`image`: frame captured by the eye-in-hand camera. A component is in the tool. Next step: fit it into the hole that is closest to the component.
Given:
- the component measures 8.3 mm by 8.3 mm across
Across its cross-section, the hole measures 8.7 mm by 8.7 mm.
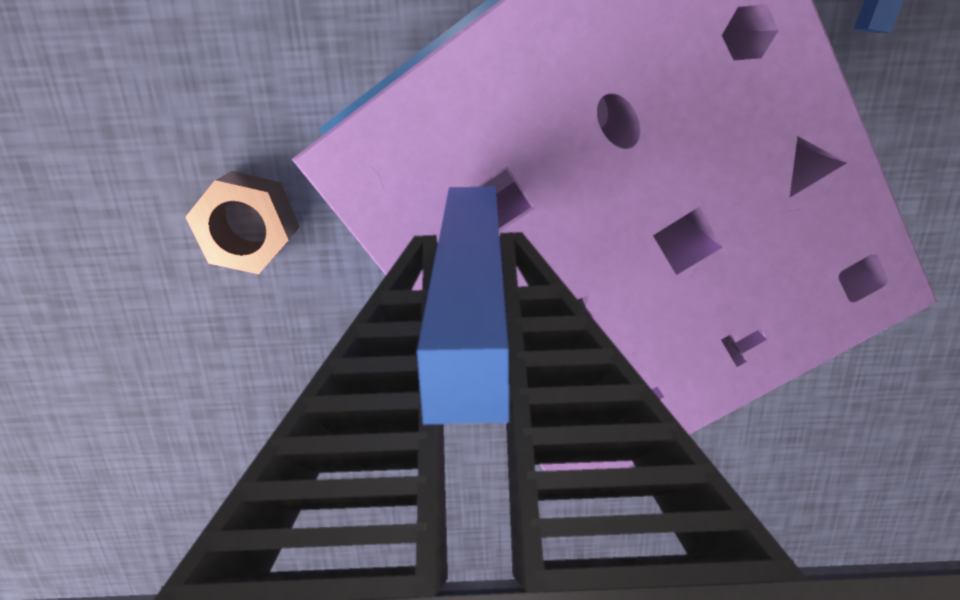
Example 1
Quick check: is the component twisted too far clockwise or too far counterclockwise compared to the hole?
clockwise

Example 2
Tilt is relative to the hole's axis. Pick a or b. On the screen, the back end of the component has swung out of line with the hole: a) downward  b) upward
a

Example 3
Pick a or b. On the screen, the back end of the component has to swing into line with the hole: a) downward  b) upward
b

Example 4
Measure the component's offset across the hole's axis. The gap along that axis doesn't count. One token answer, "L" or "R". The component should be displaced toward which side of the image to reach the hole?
R

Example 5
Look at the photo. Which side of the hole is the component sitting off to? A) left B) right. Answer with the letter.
A

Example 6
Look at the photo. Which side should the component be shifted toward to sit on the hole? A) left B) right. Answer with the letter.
B
